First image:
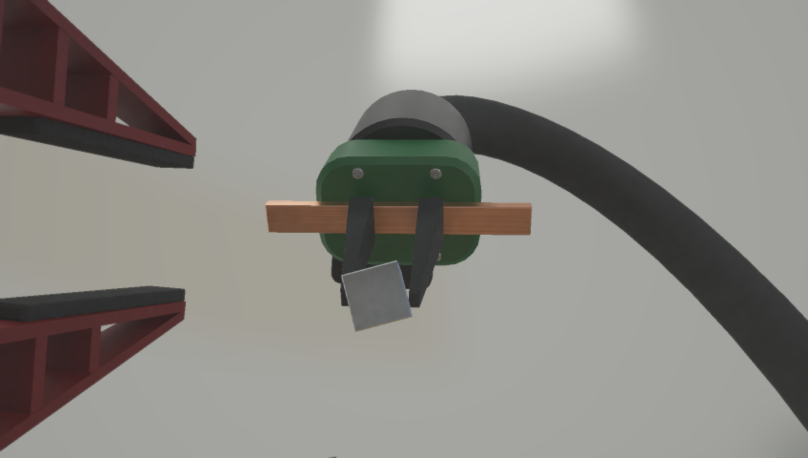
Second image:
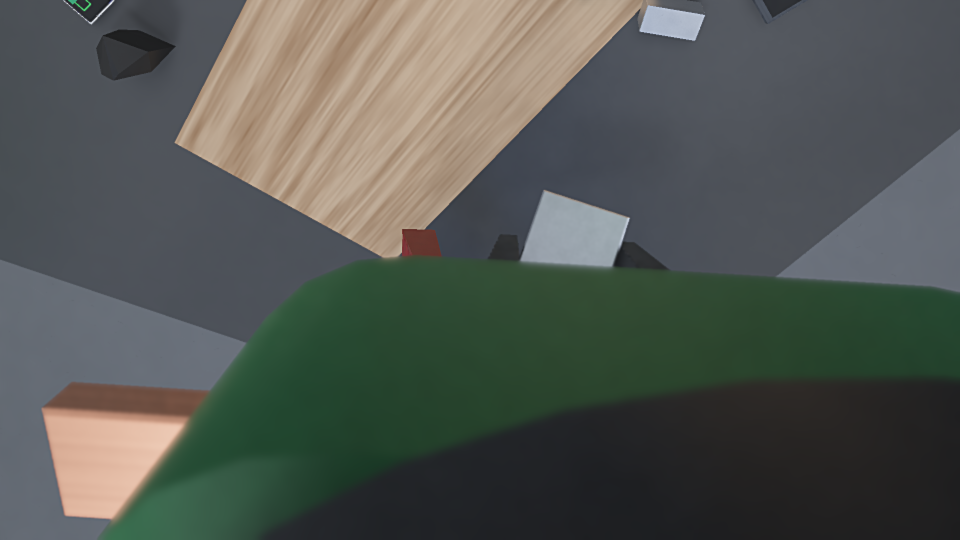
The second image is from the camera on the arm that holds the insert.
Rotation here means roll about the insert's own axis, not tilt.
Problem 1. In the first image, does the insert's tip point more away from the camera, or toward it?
Toward
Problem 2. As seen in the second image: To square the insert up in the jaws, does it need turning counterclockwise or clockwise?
Counterclockwise
